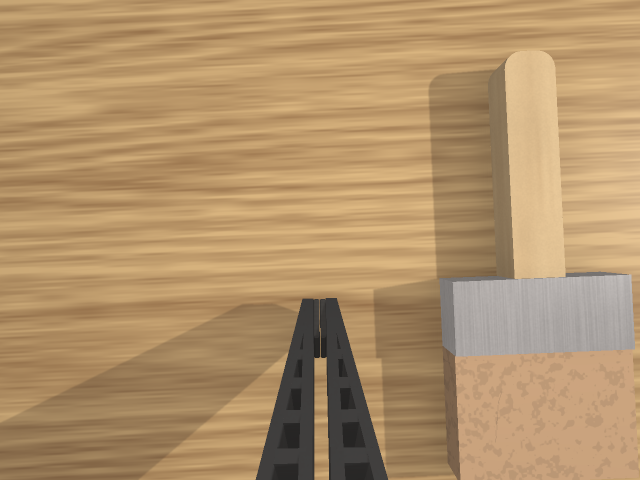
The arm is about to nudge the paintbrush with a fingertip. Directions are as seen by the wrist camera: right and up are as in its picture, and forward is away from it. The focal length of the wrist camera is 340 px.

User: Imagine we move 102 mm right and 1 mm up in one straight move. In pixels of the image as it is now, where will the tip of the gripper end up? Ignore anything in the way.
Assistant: [596, 306]

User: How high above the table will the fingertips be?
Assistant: 7 mm

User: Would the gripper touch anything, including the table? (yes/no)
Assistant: yes
